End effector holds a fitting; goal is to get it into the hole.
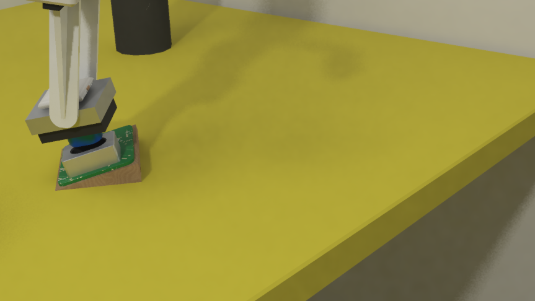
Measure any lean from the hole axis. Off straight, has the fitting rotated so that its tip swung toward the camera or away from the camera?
Away from the camera

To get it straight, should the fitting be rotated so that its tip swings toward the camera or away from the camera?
Toward the camera

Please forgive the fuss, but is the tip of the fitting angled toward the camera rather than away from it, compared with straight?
No

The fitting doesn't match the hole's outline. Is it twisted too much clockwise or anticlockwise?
clockwise

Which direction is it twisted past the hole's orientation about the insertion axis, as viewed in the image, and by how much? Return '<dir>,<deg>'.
clockwise,16.5
